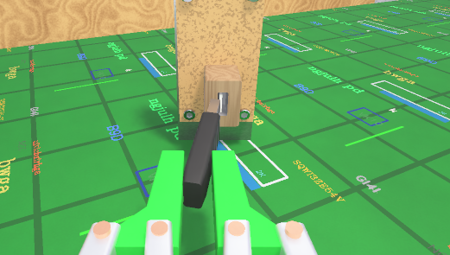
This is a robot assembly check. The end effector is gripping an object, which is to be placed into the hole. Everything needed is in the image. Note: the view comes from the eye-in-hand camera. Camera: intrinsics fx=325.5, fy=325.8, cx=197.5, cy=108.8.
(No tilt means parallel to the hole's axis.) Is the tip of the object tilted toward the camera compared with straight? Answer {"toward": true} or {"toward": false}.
{"toward": true}
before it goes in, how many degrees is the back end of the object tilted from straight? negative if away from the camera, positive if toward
-5°
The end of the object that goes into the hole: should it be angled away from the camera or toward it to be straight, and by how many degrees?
Away from the camera, 5°
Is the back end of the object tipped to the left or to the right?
left
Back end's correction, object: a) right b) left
a
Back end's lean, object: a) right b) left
b
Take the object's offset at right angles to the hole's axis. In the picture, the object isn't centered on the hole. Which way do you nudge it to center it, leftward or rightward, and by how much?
Rightward, 3.6 mm
